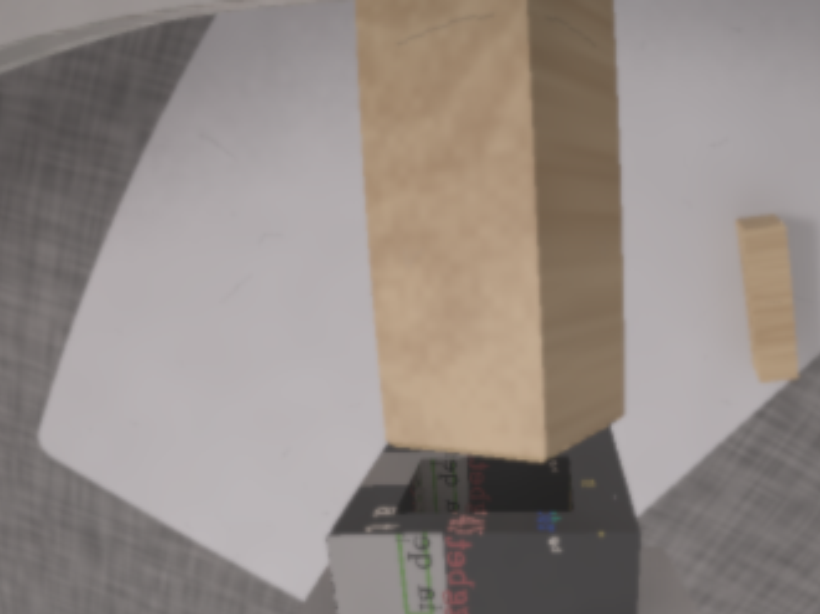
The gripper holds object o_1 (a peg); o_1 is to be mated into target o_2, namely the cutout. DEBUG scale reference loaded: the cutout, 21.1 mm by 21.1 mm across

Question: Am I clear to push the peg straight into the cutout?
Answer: Not yet. Turn the peg 28° counterclockwise, as seen from its rear end. Move the peg 3 mm left and 8 mm farther from the camera. Then push it straight in.
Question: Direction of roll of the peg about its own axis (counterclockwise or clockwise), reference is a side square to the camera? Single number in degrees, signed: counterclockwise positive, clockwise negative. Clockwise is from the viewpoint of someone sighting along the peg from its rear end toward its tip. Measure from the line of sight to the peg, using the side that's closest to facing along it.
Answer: -31
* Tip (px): [510, 432]
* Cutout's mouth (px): [489, 482]
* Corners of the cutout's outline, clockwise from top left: [420, 459], [569, 456], [574, 511], [393, 514]
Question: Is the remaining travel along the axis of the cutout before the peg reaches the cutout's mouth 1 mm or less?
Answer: No
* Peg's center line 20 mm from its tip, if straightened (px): [505, 257]
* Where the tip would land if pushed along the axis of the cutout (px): [512, 504]
